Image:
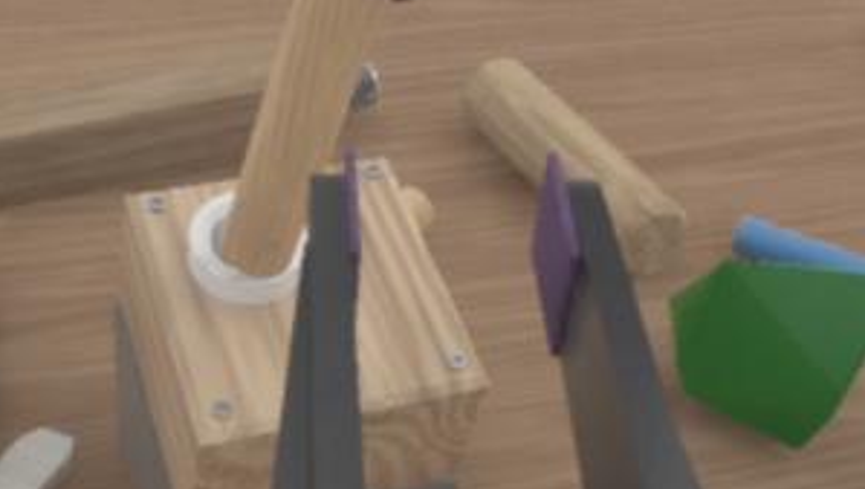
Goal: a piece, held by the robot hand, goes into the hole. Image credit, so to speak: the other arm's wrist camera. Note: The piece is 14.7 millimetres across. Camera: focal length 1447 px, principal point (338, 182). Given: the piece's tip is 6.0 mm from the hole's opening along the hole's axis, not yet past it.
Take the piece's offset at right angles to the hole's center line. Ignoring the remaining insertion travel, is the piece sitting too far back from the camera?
No.

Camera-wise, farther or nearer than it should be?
Nearer

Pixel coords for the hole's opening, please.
(249, 235)

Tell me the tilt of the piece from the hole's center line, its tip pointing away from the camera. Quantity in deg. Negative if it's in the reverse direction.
-5.8

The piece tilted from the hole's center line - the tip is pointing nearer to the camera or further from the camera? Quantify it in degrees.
Nearer, 5.8 degrees

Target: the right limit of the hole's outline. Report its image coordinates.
(287, 241)

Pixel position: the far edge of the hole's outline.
(253, 206)

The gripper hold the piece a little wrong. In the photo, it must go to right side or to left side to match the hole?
Left side

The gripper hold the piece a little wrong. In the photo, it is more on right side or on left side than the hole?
Right side

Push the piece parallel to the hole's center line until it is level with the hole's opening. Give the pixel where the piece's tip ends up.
(253, 268)

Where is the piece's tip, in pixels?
(256, 249)

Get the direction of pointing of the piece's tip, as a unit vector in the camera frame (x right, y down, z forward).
[-0.26, 0.70, 0.66]

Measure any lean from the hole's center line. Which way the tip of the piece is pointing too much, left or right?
It points too much to the left.

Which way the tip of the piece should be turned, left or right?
It should be turned to the right.

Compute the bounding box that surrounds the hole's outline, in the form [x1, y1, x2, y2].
[210, 205, 287, 266]

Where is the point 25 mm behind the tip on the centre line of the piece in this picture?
(287, 158)

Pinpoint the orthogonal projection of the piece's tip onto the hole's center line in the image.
(252, 216)

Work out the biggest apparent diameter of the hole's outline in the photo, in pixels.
78 px

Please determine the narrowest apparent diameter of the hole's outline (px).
60 px

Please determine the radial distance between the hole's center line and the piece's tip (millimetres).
8 mm
